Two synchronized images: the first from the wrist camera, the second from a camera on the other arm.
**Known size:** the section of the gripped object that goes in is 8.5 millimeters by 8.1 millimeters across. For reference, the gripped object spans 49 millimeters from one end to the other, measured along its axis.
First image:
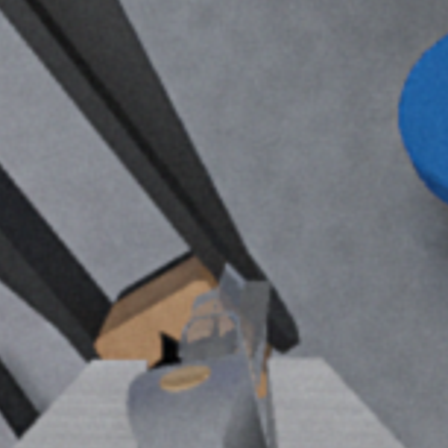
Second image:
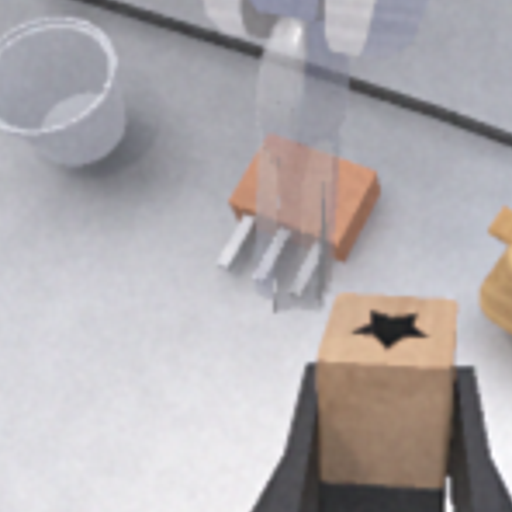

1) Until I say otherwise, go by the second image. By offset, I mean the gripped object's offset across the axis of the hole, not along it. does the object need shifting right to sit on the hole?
yes

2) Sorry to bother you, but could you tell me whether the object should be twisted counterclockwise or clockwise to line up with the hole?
Counterclockwise

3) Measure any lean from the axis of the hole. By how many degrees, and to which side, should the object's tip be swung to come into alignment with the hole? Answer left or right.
4 degrees, right

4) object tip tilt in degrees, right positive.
-4

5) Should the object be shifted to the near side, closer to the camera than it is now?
No

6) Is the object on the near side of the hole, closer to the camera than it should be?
Yes

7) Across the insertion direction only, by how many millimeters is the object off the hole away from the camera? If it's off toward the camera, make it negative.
-3.2 mm

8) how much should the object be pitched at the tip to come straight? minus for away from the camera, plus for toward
-2°

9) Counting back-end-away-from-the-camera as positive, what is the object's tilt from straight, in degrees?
2 degrees
